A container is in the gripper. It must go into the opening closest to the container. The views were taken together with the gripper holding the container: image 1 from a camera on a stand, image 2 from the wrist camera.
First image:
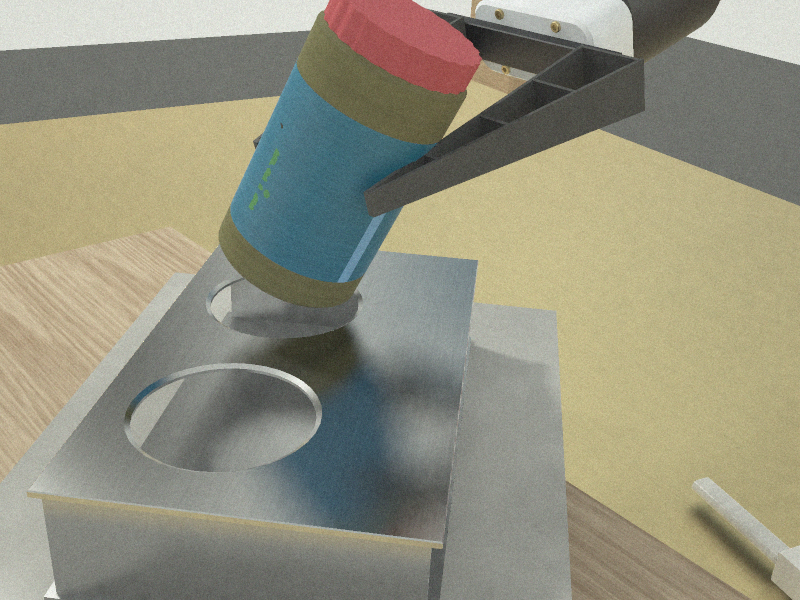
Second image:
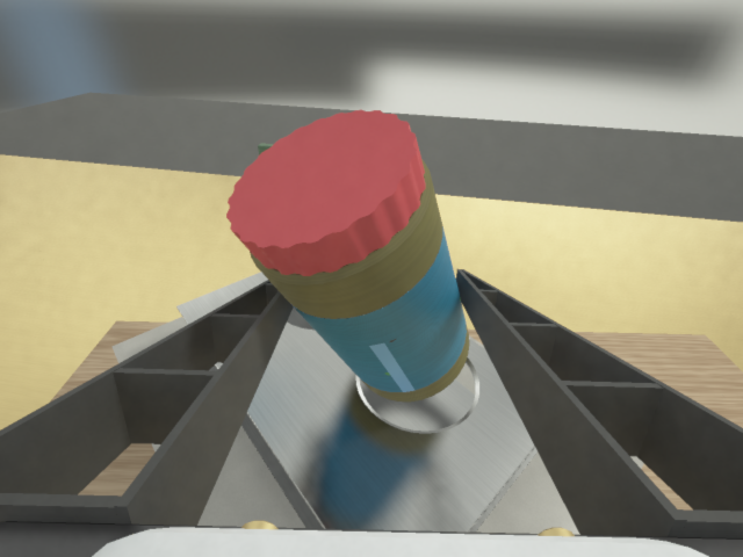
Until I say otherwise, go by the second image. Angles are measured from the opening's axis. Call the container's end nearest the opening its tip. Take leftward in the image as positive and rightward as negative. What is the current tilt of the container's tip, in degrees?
-16°
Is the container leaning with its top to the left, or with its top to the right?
Top to the left
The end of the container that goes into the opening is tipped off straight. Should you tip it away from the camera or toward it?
toward
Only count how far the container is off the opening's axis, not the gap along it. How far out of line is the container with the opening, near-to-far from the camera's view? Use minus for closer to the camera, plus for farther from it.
+2.1 mm
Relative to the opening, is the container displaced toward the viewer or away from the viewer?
Away from the viewer
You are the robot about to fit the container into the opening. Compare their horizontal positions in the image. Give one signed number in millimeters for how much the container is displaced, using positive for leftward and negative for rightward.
+6.7 mm
